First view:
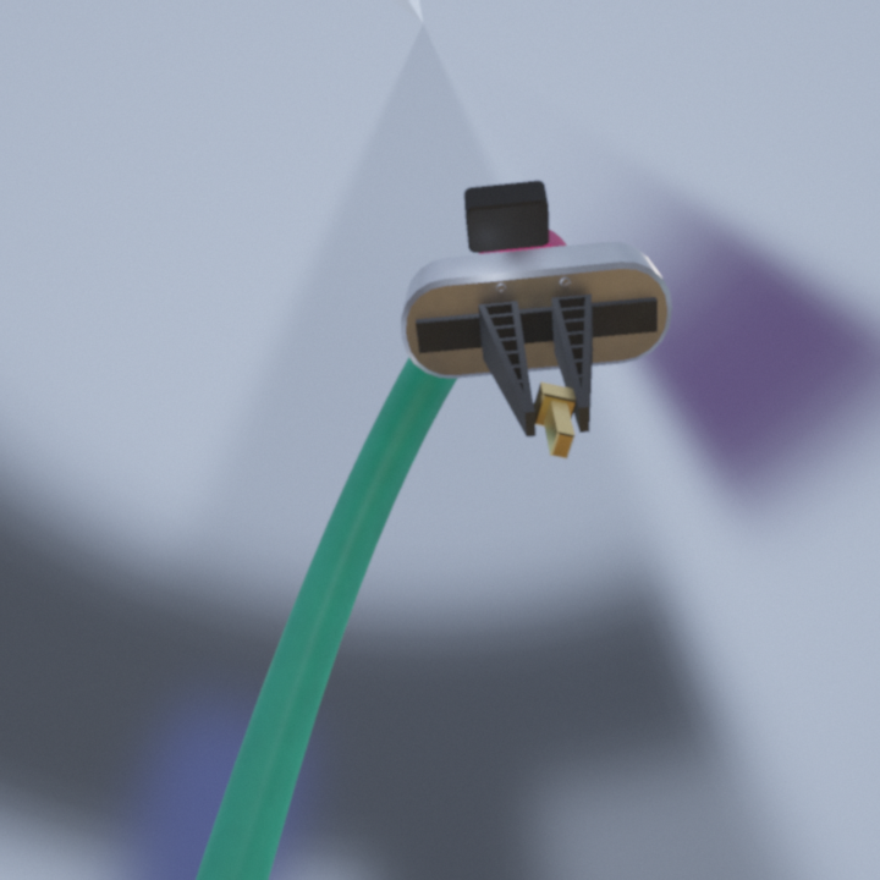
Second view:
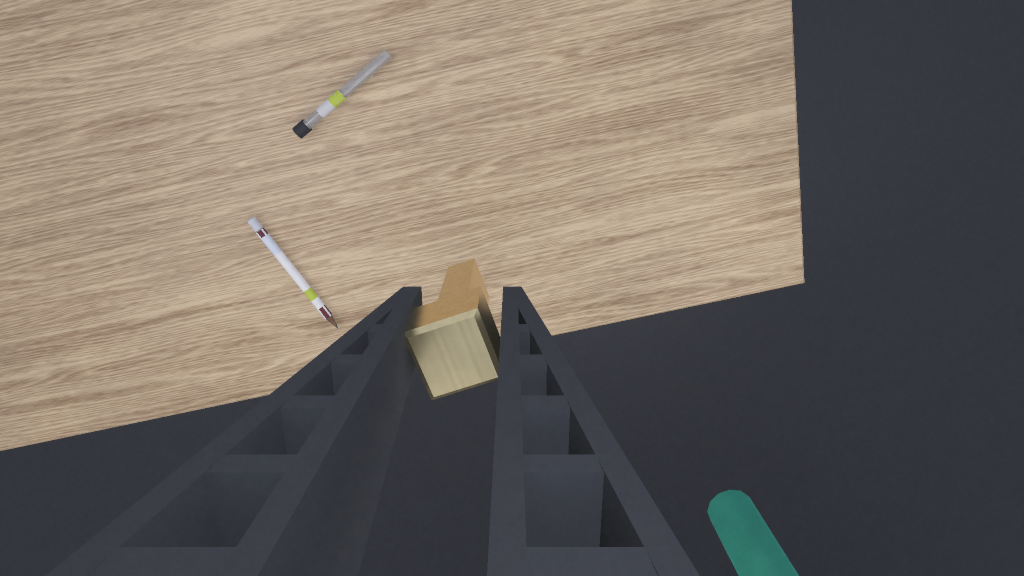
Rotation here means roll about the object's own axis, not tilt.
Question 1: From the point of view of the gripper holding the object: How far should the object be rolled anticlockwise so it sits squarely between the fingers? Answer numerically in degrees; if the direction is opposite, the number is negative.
-19.1
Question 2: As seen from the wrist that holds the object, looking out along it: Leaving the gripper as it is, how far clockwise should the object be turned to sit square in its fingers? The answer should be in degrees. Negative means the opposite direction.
19.1
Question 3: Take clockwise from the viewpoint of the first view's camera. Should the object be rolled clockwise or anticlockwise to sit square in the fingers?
anticlockwise
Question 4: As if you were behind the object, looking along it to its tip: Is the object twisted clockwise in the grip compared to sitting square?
no
